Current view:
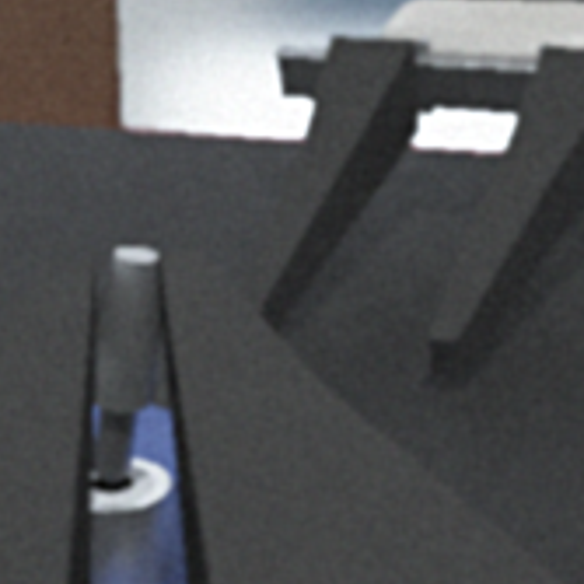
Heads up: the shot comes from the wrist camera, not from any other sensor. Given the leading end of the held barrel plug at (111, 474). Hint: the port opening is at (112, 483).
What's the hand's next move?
Tilt the held barrel plug's top 8 degrees to the left and 3 degrees further from the camera, pivoting on its leading end. Shift the held barrel plug 2.0 mm further from the camera. Then push it straight in.
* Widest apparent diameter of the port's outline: 45 px
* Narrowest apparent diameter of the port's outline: 20 px
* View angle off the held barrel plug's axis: 62 degrees
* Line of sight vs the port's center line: 64 degrees
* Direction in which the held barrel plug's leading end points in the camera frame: [-0.12, 0.98, 0.14]
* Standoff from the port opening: 2.4 mm
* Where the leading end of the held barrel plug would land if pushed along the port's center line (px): (111, 490)
